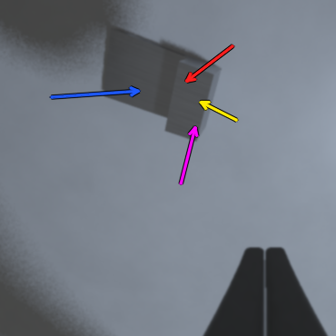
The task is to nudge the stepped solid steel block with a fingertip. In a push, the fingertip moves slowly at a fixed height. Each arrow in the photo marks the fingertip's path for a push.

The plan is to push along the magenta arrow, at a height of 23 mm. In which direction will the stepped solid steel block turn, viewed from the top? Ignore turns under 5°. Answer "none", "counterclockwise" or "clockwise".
counterclockwise
